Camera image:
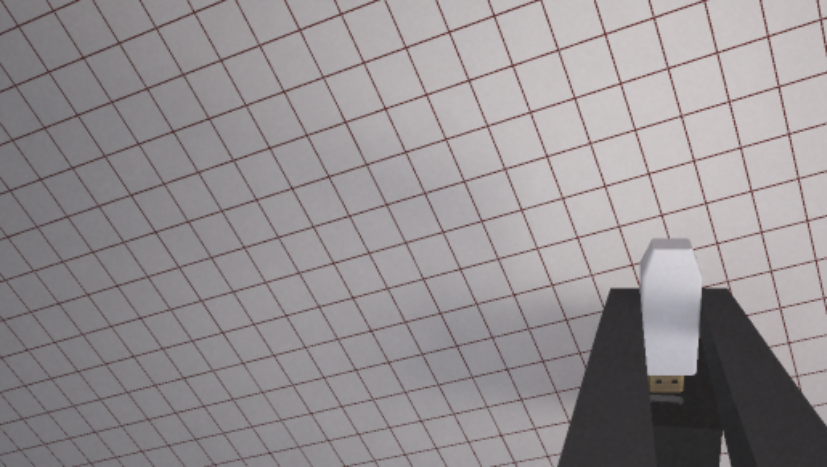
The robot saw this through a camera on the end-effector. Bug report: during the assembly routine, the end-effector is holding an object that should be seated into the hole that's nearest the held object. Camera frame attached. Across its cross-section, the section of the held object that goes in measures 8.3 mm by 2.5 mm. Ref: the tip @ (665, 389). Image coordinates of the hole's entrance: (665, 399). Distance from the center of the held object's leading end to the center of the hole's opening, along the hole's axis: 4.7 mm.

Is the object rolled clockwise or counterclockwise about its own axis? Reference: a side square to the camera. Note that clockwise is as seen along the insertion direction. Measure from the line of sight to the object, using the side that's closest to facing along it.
Counterclockwise
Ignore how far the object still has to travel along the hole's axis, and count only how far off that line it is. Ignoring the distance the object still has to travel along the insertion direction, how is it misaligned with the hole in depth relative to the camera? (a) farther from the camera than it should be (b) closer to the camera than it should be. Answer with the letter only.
b
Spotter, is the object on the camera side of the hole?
Yes
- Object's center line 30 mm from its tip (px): (670, 274)
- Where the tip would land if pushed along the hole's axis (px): (664, 405)
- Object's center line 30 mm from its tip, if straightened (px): (670, 274)
